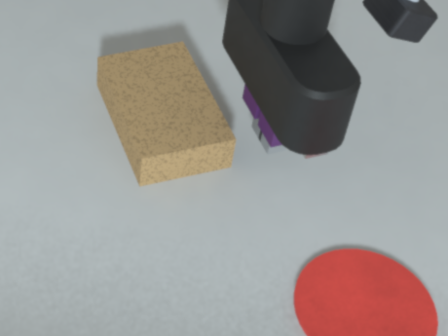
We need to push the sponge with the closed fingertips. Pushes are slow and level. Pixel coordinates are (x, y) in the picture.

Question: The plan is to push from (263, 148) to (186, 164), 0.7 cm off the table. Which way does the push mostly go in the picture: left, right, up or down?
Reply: left

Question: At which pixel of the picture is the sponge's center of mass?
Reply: (162, 110)

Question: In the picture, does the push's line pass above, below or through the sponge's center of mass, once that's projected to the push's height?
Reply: Below it

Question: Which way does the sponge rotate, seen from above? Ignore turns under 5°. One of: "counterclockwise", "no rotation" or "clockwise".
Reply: clockwise
